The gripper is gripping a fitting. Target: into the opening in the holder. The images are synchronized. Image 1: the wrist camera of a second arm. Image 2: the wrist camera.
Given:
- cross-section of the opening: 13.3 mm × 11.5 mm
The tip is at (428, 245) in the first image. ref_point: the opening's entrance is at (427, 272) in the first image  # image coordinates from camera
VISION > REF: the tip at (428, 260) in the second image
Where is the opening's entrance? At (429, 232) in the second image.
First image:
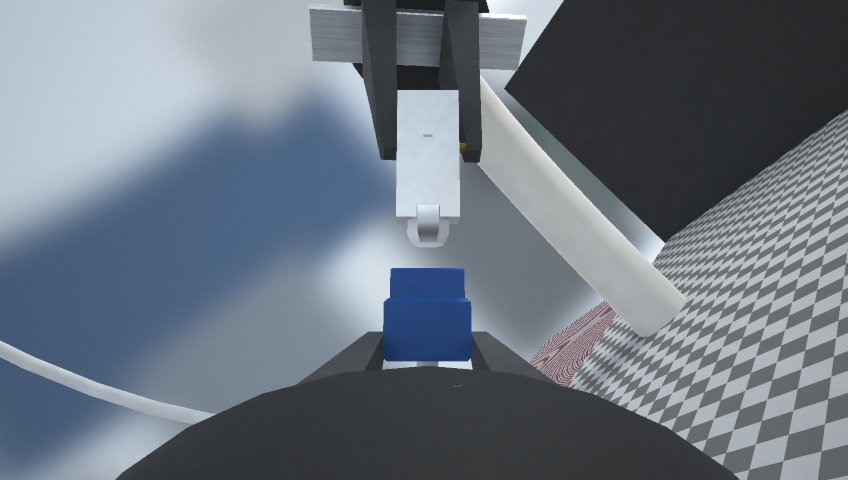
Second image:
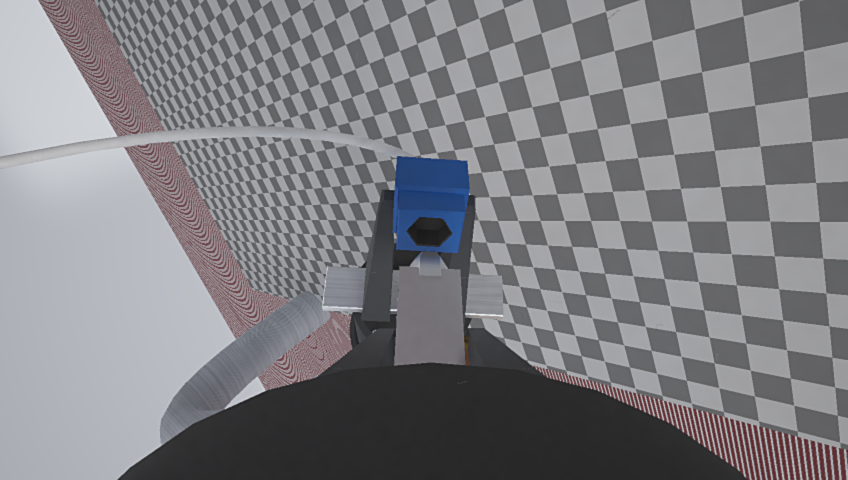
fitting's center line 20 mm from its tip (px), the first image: (428, 175)
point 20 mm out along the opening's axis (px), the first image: (427, 203)
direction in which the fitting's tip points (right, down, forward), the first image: [0.00, 0.98, -0.19]
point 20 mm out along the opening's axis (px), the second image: (429, 284)
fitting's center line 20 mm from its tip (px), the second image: (428, 315)
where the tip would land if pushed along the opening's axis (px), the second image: (428, 243)
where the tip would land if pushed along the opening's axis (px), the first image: (428, 270)

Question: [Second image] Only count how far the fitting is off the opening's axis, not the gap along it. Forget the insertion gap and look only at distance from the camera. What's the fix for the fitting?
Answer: Move it toward the camera.

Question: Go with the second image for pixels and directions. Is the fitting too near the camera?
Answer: No
